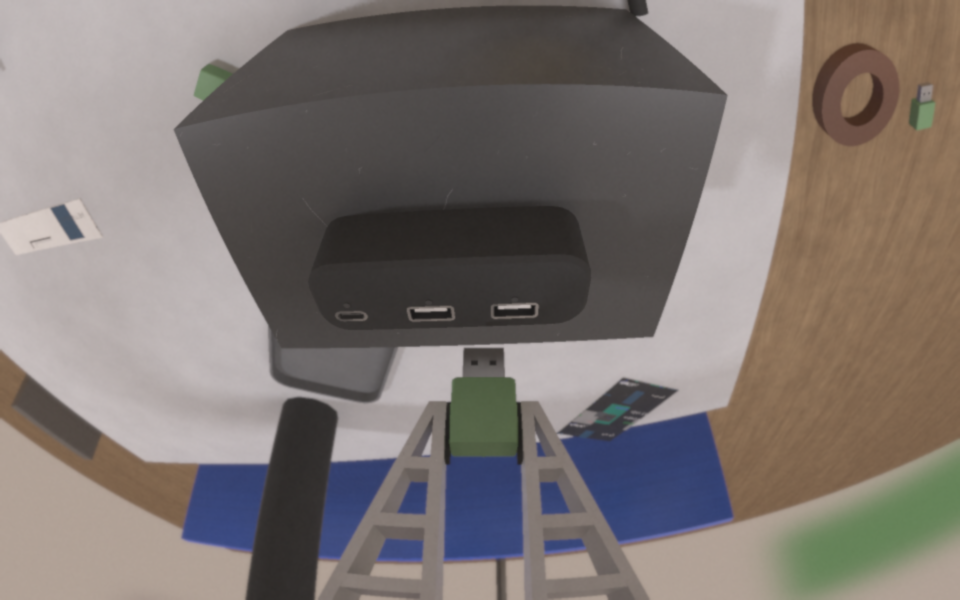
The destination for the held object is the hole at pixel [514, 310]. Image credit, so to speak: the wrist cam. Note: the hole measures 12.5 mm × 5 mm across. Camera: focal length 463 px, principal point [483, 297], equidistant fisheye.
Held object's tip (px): [483, 351]
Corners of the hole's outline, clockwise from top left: [493, 306], [535, 304], [535, 315], [493, 317]
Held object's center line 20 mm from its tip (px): [483, 410]
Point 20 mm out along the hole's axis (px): [518, 366]
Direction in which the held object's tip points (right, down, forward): [0.00, -0.75, 0.67]
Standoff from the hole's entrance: 8.8 mm
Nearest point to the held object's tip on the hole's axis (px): [516, 334]
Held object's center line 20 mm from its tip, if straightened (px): [484, 410]
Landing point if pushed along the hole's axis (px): [483, 328]
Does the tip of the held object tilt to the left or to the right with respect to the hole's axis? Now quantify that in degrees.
0.7 deg right
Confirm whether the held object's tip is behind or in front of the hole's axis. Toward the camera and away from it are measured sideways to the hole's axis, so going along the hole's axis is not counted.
Behind
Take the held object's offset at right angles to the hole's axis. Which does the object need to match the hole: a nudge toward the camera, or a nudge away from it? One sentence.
It needs a nudge toward the camera.
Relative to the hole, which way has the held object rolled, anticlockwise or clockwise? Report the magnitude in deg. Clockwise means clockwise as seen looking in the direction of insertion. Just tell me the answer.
2.2 deg clockwise
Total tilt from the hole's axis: 1.2 deg
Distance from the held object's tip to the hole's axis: 12.3 mm
